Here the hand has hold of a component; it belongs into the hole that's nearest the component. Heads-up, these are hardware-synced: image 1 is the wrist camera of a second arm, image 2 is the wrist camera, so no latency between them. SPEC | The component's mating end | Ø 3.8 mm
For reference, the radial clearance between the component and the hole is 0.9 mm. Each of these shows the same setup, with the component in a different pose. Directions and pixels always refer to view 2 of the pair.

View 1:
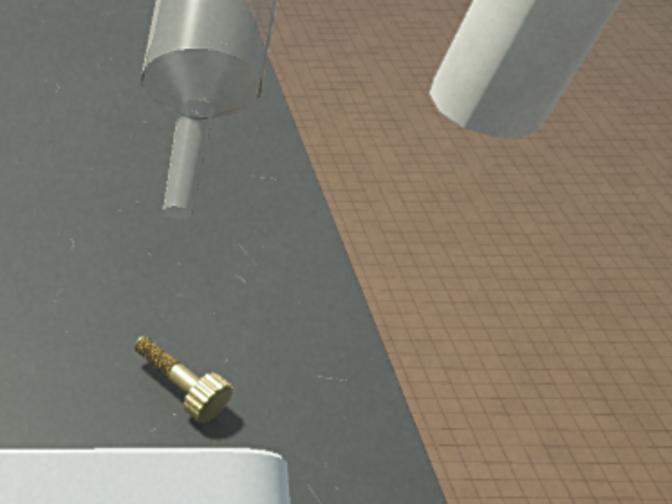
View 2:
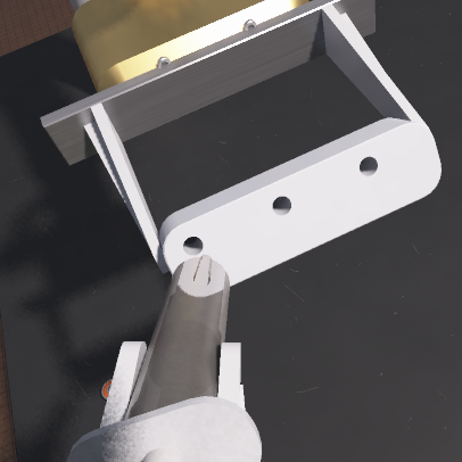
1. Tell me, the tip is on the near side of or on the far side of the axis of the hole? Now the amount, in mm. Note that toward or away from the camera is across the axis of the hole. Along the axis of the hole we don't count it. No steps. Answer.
3.7 mm to the near side
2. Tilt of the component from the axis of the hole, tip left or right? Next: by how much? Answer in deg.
12 degrees right
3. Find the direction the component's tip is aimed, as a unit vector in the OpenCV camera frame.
[-0.01, -0.37, 0.93]

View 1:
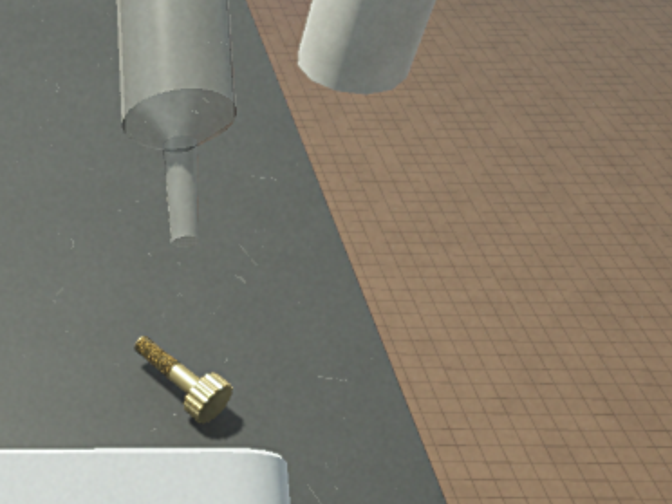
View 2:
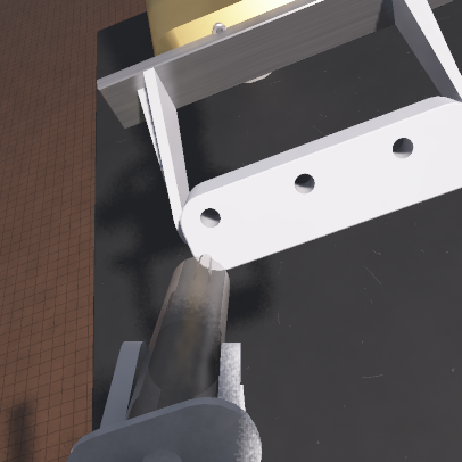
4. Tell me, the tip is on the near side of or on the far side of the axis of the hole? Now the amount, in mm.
2.5 mm to the far side
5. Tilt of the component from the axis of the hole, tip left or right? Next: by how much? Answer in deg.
0 degrees
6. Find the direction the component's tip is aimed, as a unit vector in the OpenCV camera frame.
[-0.01, -0.37, 0.93]

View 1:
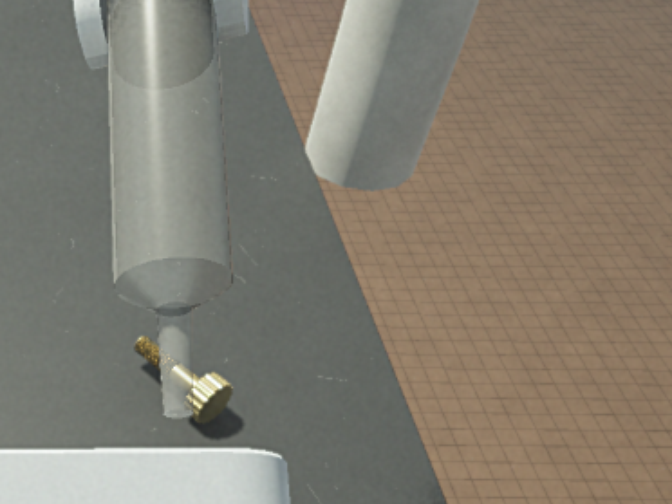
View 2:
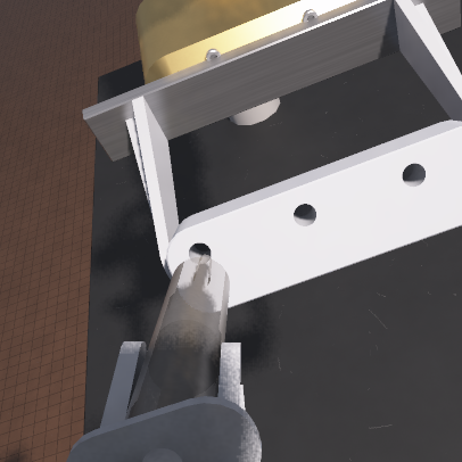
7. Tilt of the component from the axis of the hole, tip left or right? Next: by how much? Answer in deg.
1 degree left
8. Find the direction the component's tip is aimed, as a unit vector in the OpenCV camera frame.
[-0.01, -0.37, 0.93]
